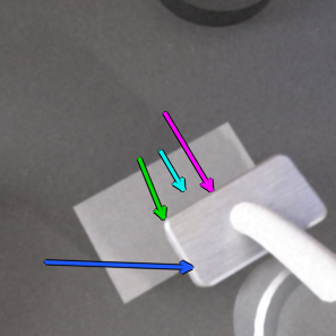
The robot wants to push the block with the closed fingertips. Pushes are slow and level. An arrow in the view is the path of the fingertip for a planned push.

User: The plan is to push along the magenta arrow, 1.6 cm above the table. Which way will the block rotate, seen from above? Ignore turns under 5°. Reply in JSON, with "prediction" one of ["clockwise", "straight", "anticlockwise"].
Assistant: {"prediction": "clockwise"}
